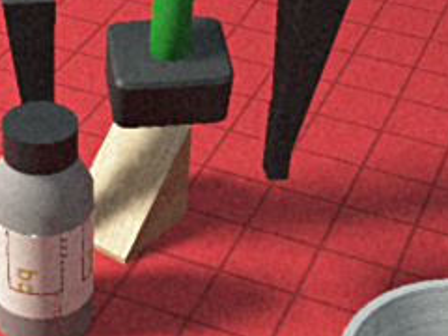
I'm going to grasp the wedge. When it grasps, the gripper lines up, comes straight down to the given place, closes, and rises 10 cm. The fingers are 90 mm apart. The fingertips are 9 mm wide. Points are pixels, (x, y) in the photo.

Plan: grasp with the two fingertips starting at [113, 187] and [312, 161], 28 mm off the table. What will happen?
It slips out as the fingers close.
